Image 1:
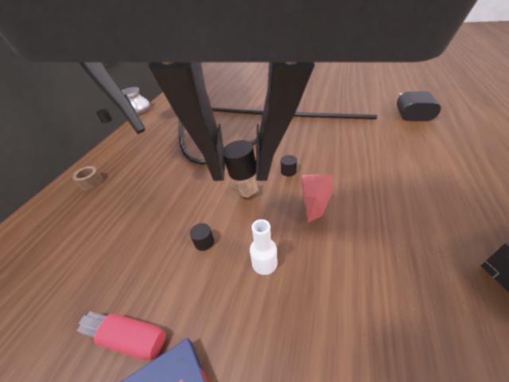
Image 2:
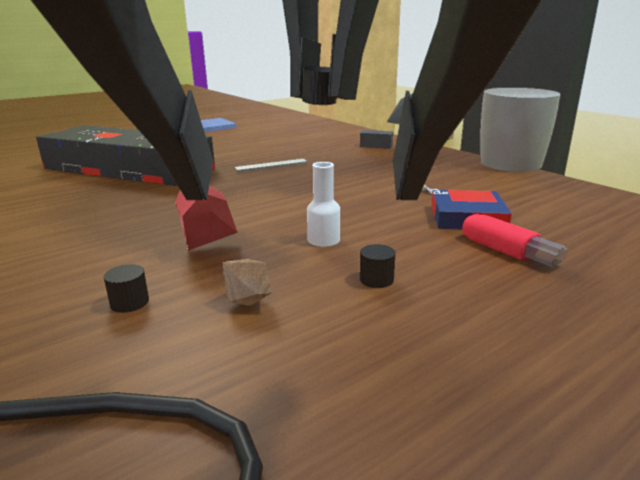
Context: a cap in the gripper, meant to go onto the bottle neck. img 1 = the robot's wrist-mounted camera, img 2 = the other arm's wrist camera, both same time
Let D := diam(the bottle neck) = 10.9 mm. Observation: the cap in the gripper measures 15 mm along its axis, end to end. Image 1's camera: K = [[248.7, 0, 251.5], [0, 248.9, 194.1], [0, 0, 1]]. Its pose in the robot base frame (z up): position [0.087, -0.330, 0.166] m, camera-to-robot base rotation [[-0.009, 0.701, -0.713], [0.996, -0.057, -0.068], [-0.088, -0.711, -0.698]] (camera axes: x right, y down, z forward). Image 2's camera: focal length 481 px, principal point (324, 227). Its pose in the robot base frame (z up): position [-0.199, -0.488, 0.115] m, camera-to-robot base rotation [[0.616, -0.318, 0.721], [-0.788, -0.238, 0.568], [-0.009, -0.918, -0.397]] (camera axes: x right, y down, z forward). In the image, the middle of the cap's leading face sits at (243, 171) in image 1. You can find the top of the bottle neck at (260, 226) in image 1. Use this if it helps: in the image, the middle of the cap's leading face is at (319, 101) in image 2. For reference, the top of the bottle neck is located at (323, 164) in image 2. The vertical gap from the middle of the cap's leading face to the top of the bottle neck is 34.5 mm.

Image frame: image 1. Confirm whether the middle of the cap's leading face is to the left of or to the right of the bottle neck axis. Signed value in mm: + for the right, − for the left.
-6.3
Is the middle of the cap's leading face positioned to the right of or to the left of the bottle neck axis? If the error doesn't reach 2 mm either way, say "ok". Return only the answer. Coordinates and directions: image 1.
Left
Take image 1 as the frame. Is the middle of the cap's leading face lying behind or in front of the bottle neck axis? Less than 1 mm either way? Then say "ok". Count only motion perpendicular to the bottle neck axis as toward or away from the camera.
Behind
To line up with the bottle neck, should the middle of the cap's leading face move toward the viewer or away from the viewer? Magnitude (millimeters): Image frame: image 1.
Toward, 12.5 mm
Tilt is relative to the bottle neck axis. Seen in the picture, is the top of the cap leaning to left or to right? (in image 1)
left
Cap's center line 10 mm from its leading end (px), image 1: (239, 156)
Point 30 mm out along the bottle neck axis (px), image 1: (257, 191)
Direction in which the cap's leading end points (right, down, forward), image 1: [0.18, 0.71, 0.69]
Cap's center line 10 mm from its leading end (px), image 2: (320, 79)
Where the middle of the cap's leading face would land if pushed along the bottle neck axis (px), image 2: (320, 172)
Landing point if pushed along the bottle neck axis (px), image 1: (249, 212)
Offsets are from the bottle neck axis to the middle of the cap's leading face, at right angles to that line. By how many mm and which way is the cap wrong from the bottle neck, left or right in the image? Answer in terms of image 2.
1.5 mm left
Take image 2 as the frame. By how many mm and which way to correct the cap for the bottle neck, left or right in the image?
1.5 mm right
